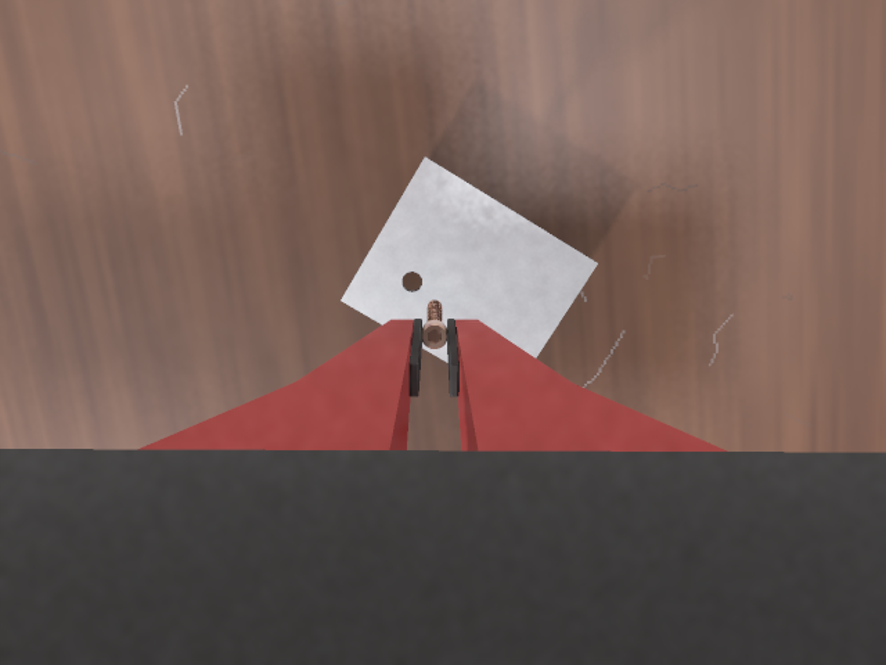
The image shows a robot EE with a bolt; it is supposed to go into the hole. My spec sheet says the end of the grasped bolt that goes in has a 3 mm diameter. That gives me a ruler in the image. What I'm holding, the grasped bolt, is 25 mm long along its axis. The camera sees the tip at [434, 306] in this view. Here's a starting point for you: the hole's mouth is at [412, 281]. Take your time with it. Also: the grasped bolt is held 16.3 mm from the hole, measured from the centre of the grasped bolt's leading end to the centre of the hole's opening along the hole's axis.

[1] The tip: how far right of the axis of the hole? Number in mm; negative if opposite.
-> 5
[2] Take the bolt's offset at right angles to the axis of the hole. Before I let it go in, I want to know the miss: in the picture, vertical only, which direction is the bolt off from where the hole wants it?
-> Down
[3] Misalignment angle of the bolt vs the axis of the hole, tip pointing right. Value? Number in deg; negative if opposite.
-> 0.1
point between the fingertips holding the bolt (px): [434, 332]
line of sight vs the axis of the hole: 10.5 degrees
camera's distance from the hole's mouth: 17.9 cm
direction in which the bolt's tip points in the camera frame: [0.00, -0.24, 0.97]
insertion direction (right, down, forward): [-0.01, -0.24, 0.97]
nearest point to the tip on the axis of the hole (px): [409, 296]
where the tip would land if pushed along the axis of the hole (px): [434, 291]
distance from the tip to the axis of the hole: 5 mm
